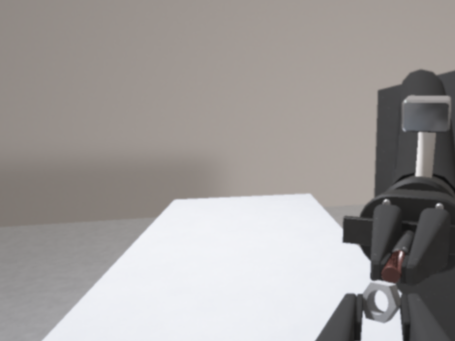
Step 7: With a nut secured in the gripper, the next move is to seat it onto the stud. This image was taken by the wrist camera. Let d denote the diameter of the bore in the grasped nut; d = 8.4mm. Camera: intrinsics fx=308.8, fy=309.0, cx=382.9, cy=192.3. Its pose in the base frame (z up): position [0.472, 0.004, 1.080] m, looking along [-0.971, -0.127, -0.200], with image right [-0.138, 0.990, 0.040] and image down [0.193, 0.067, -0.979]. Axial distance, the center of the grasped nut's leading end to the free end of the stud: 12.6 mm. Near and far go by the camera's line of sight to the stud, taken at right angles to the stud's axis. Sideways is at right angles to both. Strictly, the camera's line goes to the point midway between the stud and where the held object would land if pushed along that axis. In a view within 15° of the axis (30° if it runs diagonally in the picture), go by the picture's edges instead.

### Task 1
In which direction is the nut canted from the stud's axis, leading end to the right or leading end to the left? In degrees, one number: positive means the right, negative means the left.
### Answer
19
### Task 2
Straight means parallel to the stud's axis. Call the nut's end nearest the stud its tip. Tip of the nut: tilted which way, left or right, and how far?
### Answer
19° to the right
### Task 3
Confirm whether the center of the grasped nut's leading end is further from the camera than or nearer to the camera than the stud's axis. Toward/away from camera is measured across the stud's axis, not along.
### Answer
Further
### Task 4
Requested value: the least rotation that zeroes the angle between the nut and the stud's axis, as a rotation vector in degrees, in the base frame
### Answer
[0, 15, 14]
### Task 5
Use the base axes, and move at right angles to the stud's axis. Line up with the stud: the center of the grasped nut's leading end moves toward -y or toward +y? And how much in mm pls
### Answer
-y, 0.4 mm
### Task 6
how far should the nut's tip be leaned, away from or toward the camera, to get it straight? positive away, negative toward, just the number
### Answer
-9°
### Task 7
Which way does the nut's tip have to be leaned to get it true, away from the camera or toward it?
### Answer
Toward
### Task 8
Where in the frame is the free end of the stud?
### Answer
(390, 275)
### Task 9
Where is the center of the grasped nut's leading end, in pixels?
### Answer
(385, 299)
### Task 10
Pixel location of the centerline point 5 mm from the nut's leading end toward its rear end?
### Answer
(379, 301)
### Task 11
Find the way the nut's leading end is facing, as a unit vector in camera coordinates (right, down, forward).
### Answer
[0.42, 0.17, 0.89]
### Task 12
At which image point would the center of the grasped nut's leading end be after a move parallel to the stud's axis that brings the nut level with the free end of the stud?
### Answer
(390, 286)
